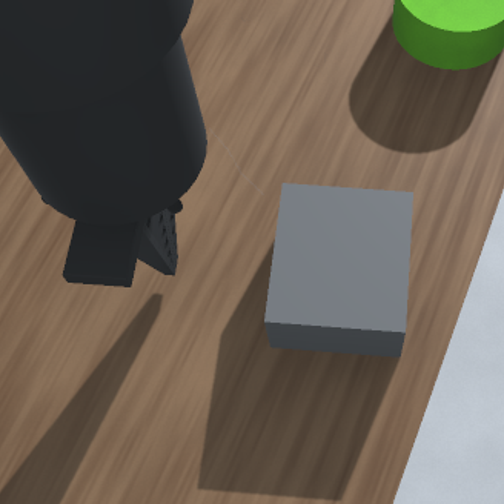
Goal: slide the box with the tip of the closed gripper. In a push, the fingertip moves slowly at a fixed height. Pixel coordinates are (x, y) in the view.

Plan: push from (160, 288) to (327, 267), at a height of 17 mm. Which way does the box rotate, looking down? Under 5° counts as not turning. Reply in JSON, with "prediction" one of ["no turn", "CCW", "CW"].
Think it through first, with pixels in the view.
In the view, it goes mostly right.
The center of mass is at (341, 270). Projected to the push's height, it's at (341, 265).
The push's line passes through the center of mass.
Pushing right, through the center of mass, slides it with almost no turn.
Answer: {"prediction": "no turn"}
